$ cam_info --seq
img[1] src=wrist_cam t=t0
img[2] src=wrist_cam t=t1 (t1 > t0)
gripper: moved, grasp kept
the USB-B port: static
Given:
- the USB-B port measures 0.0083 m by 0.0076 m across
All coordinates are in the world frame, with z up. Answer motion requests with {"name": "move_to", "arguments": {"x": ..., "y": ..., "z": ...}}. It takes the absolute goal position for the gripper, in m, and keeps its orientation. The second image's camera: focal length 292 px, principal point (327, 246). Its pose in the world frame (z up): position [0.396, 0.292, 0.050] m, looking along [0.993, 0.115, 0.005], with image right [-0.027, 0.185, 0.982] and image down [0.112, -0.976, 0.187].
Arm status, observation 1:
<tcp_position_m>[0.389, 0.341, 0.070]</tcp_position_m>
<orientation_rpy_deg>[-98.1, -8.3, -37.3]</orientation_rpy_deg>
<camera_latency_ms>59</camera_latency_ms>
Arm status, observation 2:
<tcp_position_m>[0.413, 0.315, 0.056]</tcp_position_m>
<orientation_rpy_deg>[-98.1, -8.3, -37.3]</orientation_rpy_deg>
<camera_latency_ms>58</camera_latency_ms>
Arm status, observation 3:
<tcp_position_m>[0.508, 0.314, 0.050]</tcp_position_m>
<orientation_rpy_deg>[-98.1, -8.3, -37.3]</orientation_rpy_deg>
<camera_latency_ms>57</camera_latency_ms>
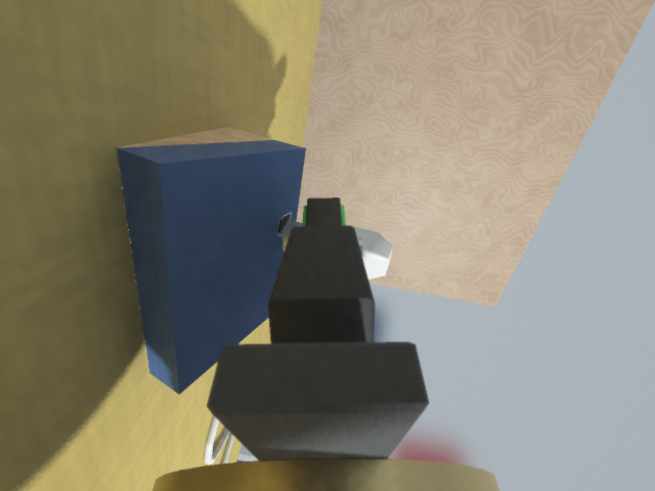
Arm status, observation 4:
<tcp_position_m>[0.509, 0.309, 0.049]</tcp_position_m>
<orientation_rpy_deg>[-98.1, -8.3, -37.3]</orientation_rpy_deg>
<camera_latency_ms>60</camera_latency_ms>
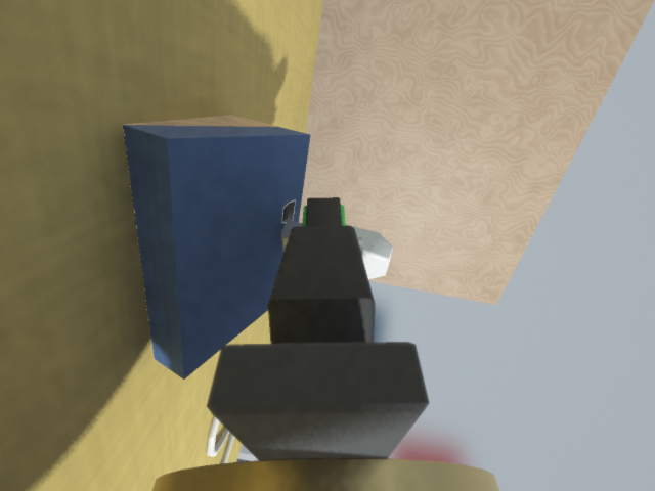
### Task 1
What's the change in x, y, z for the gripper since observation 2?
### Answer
[0.096, -0.006, -0.007]

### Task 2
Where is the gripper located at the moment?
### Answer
[0.509, 0.309, 0.049]
